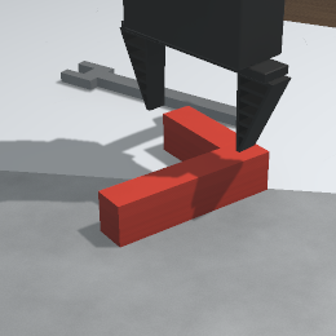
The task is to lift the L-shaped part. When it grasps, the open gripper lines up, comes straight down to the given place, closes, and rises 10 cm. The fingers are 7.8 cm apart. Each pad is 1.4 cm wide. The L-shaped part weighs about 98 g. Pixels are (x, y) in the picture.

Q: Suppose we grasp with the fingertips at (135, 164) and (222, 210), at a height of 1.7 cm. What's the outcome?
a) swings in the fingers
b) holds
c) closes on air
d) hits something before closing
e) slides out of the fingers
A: b
